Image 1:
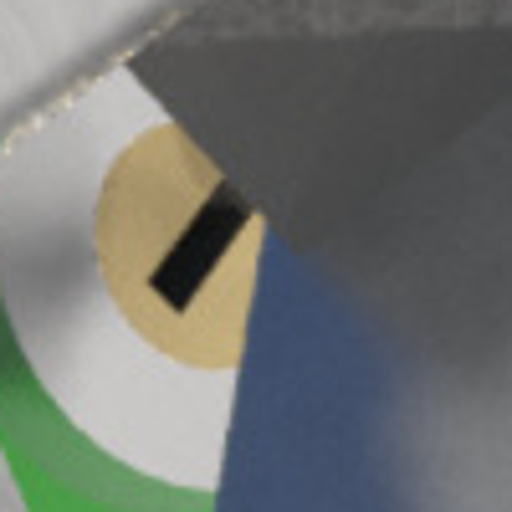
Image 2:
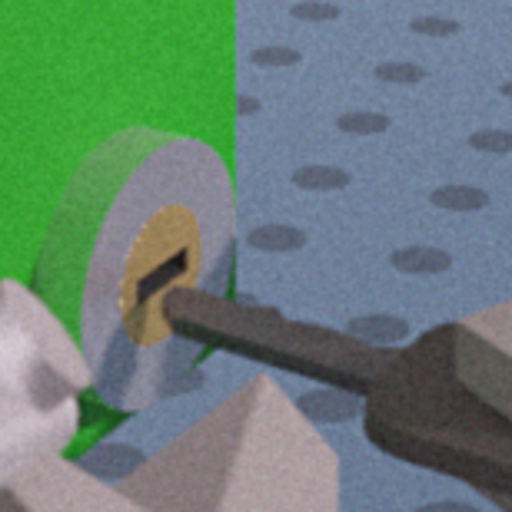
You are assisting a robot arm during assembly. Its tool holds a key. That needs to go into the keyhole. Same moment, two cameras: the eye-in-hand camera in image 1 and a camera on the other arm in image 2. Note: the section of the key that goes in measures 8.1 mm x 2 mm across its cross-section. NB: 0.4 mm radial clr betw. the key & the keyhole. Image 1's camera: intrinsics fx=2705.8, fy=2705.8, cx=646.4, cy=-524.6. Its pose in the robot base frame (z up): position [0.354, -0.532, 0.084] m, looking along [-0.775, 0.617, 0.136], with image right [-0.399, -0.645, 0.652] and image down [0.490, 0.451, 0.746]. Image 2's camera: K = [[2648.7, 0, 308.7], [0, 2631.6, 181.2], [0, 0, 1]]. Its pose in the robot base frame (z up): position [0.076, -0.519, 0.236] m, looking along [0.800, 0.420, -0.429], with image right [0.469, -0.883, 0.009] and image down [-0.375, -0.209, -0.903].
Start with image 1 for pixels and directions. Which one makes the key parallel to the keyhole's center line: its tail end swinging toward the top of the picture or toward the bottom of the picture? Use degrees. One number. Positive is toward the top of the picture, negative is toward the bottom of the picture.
-2
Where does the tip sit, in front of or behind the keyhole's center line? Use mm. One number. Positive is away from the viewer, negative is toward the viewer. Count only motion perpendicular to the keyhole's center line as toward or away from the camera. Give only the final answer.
2.3
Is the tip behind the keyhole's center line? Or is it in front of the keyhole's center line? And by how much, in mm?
Behind, 2.3 mm
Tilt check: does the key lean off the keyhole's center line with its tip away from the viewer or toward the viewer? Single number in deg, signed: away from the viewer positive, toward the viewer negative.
3
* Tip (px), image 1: [244, 188]
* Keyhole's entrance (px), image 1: [203, 243]
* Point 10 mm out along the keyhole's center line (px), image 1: [307, 186]
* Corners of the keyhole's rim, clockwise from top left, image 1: [225, 171], [258, 206], [179, 317], [145, 281]
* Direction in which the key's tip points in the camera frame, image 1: [-0.62, 0.49, 0.62]
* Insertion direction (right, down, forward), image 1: [-0.66, 0.47, 0.59]
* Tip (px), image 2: [168, 299]
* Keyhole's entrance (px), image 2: [161, 275]
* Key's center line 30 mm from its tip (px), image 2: [455, 390]
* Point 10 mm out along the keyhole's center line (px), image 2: [251, 301]
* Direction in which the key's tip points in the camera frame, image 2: [-0.88, -0.26, 0.41]
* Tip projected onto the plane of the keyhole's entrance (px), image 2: [146, 292]
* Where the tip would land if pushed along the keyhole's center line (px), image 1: [219, 201]
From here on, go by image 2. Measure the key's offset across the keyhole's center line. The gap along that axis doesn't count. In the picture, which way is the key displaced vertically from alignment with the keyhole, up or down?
Down
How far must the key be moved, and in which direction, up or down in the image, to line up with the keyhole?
2.0 mm up
